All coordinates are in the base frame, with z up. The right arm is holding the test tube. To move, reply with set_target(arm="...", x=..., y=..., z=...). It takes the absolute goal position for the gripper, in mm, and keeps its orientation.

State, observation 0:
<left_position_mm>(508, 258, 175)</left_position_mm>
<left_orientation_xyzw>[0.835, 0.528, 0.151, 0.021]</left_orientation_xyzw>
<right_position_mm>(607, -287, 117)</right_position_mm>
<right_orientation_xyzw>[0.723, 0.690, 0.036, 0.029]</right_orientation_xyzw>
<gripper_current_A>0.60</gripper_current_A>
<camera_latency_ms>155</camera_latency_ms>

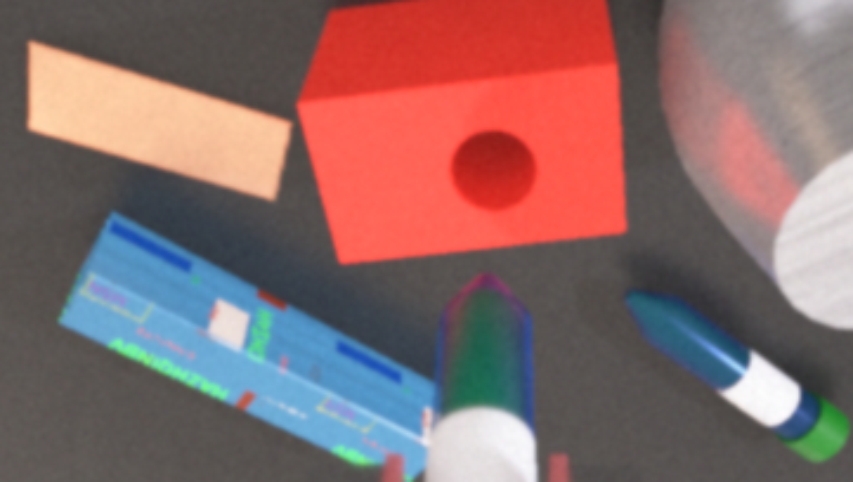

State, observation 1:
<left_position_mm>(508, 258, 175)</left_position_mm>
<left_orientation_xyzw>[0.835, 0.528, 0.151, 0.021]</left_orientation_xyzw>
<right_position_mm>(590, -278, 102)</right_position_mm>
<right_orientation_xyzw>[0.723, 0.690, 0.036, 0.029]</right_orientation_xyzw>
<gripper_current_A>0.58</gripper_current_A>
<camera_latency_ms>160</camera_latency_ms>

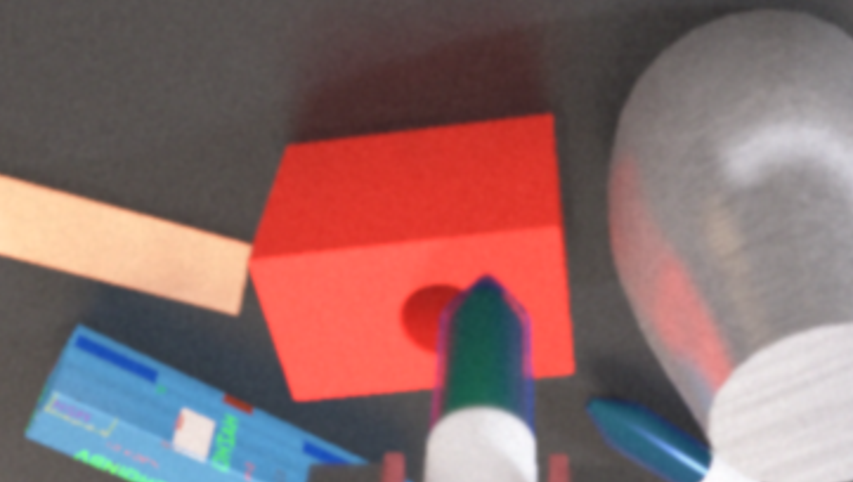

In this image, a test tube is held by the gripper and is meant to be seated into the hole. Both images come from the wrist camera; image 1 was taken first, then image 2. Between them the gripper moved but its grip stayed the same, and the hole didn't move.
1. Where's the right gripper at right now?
(590, -278, 102)
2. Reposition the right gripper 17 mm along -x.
set_target(arm="right", x=573, y=-278, z=102)
